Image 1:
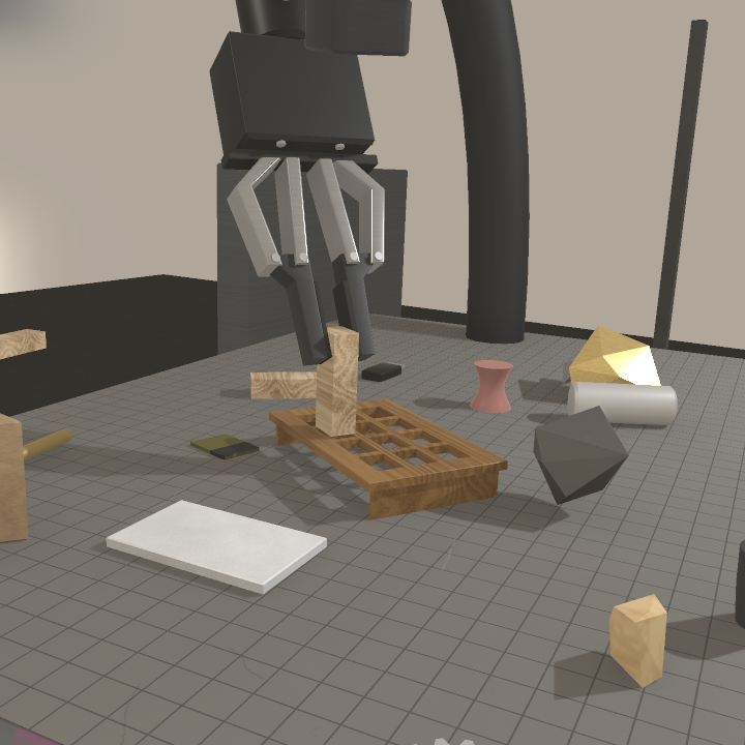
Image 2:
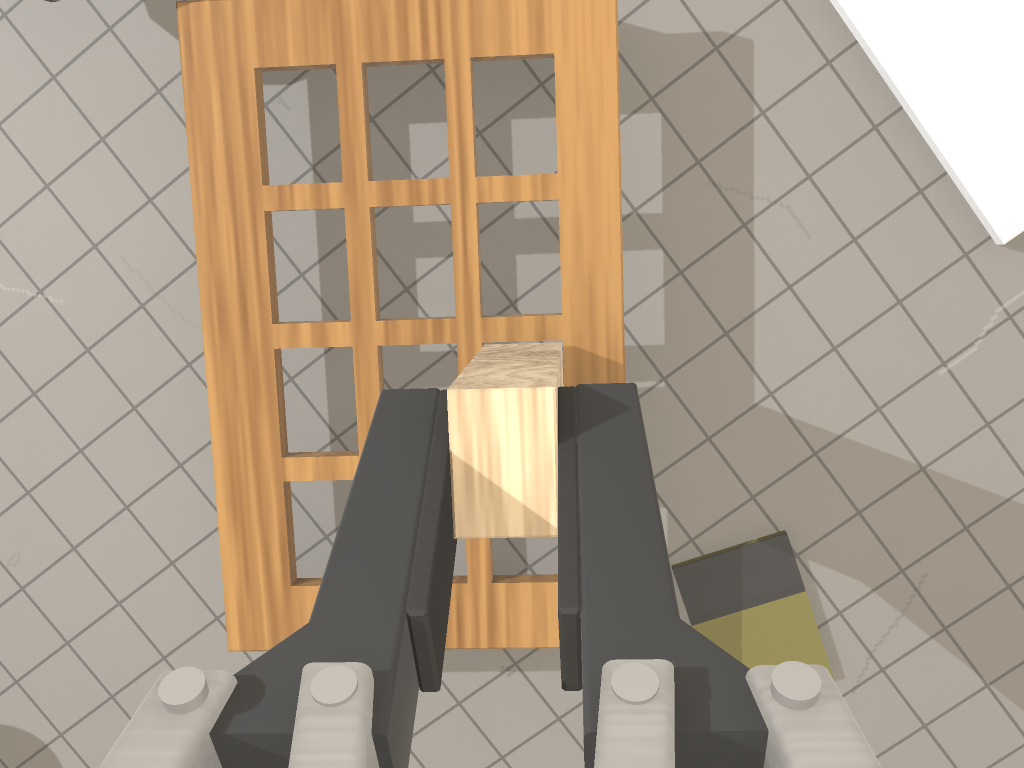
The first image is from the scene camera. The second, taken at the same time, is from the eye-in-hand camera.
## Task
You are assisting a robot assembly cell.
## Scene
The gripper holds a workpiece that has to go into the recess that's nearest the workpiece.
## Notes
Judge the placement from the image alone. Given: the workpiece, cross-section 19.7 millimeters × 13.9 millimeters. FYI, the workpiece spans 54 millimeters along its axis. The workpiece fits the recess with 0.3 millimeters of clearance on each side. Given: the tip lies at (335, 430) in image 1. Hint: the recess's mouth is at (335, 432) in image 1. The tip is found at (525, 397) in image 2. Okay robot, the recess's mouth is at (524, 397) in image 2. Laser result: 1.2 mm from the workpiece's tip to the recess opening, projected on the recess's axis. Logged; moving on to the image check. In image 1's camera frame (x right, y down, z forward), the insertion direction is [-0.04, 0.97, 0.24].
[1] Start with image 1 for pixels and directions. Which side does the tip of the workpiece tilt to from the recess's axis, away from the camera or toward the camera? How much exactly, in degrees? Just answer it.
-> 0 deg
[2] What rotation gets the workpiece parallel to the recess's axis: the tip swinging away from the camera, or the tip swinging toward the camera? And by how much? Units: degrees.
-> 0 deg
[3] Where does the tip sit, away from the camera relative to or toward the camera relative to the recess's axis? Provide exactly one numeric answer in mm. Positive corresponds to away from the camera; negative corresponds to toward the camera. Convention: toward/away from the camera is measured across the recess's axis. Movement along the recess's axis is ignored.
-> -0.2
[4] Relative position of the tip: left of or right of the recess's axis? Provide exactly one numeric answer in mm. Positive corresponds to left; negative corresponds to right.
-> 0.2
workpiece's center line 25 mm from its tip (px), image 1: (336, 384)
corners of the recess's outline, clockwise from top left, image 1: (314, 428), (339, 425), (356, 436), (331, 439)
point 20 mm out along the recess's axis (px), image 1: (336, 396)
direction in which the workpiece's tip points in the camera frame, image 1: [-0.04, 0.97, 0.23]
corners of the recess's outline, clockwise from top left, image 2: (481, 342), (562, 340), (565, 451), (486, 452)
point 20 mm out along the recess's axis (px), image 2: (518, 416)
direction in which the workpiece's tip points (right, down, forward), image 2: [0.06, -0.15, 0.99]
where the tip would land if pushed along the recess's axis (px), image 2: (525, 396)
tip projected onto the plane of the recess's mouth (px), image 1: (335, 432)
